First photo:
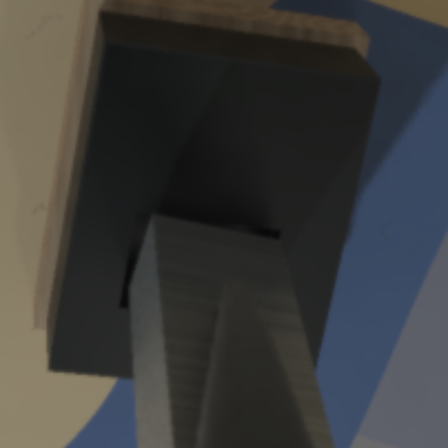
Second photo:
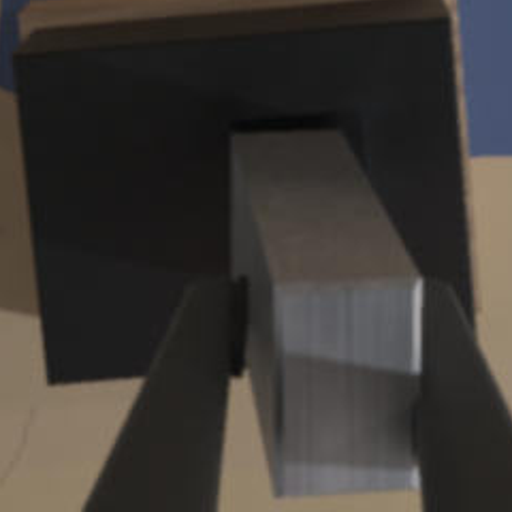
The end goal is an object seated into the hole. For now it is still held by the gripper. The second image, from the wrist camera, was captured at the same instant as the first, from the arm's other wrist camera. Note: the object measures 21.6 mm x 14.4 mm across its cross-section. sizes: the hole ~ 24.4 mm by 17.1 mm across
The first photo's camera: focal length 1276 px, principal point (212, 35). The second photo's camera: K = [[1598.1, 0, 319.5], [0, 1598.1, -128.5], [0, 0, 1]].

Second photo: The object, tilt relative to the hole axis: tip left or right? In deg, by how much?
Left, 7 degrees
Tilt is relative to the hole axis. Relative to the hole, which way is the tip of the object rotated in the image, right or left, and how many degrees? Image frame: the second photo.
Left, 7 degrees
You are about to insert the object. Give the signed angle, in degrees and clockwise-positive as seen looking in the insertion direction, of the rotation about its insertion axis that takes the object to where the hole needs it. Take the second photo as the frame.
-5°
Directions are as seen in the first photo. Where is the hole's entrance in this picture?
(200, 269)
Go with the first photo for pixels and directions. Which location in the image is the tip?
(204, 261)
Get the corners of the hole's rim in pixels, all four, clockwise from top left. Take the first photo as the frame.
(136, 212), (281, 230), (261, 323), (118, 308)
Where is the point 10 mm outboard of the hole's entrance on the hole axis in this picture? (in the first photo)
(207, 297)
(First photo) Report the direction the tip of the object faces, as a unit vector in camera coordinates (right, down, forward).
[-0.09, -0.38, 0.92]
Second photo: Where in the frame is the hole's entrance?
(302, 204)
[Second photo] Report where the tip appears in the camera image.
(285, 210)
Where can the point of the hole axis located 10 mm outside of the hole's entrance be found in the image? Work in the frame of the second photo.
(302, 228)
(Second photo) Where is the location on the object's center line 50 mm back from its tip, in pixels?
(339, 364)
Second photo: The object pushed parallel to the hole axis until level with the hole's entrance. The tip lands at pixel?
(285, 205)
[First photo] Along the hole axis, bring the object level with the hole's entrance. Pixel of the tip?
(202, 256)
